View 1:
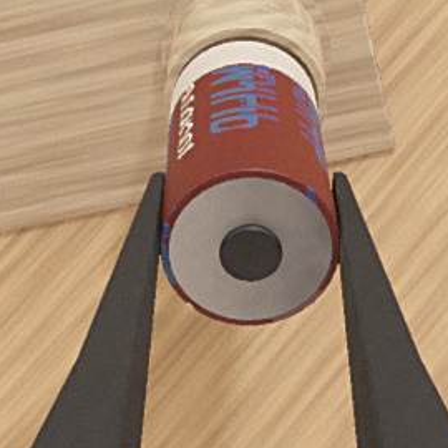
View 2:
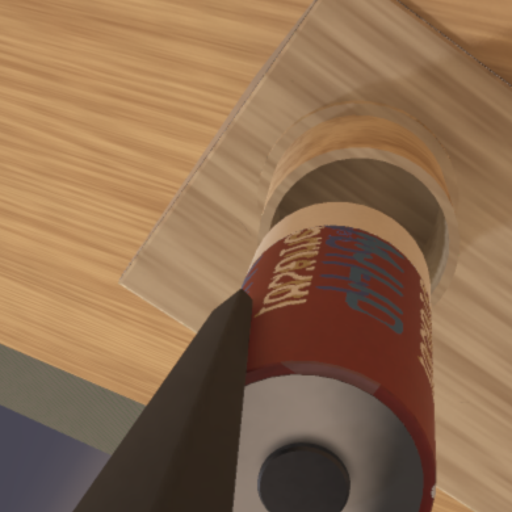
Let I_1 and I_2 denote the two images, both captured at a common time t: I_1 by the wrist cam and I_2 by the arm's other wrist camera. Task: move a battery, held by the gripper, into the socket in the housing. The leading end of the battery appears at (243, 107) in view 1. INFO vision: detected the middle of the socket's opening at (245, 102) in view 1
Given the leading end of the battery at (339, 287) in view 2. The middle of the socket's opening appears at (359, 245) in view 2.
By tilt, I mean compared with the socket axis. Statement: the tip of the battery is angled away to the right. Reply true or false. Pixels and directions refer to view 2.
true
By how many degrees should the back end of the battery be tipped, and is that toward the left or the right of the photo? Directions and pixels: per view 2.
3°, toward the right.
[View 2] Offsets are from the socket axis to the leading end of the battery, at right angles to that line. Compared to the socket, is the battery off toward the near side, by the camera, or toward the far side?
Toward the far side, 2.9 mm.
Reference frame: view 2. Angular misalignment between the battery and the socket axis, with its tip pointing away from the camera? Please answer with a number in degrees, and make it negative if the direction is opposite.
-1
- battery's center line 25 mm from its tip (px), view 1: (246, 171)
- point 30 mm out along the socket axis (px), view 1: (245, 184)
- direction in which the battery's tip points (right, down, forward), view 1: [-0.02, -0.38, 0.92]
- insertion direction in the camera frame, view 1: [0.00, -0.43, 0.90]
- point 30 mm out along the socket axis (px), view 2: (360, 325)
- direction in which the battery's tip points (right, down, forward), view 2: [0.04, -0.33, 0.94]
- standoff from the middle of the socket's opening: 9.9 mm
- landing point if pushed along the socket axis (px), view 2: (340, 263)
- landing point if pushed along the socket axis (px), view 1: (243, 83)
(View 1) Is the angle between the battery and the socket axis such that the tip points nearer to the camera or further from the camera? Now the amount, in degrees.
3 degrees further
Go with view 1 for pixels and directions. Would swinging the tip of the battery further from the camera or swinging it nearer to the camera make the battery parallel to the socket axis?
nearer
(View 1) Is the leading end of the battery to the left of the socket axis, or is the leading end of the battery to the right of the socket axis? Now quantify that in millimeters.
0.4 mm left
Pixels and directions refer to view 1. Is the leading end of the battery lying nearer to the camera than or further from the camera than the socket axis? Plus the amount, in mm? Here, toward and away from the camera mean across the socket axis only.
4.0 mm nearer
